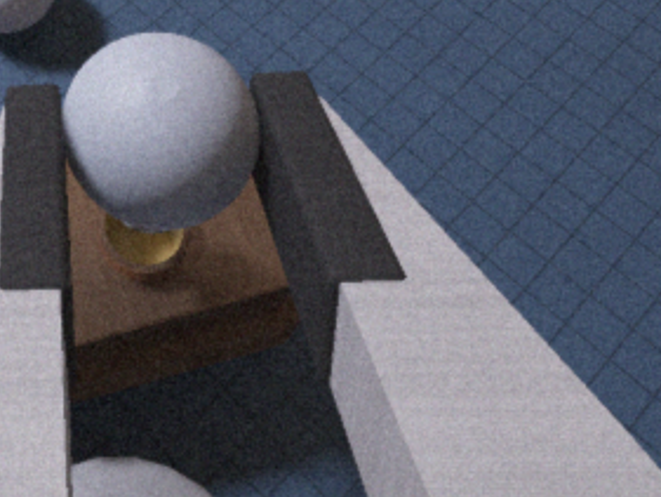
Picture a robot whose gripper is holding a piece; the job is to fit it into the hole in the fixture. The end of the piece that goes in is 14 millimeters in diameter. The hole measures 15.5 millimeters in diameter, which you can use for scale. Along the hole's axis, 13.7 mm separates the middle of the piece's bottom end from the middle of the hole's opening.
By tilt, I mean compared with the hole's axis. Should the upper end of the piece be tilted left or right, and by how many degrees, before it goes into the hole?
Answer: Right, 1.6 degrees
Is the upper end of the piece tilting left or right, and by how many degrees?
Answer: Left, 1.6 degrees
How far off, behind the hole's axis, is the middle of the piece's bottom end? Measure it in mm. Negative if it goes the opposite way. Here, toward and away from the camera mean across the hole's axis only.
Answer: 0
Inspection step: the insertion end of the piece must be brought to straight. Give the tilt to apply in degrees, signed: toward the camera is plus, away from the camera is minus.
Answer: 2.4°
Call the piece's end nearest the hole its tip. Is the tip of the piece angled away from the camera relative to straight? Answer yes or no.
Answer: yes
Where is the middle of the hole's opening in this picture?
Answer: (143, 225)
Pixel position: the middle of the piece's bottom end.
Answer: (149, 198)
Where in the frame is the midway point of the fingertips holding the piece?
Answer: (154, 123)
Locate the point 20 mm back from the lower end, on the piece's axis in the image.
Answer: (154, 157)
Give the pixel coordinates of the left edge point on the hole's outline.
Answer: (105, 215)
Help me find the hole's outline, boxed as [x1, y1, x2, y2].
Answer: [104, 189, 182, 264]
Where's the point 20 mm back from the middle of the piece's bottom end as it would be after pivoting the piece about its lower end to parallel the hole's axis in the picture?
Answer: (158, 154)
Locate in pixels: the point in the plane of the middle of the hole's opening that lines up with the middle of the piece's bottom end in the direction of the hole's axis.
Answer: (144, 224)
